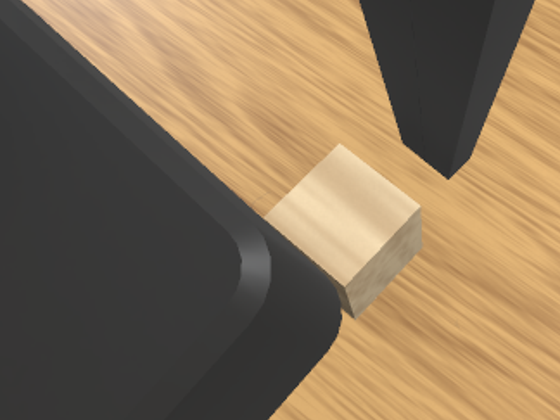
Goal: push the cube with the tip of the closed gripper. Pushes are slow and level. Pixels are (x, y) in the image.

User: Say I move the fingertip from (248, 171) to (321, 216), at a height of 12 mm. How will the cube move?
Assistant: It slides along with almost no turn.
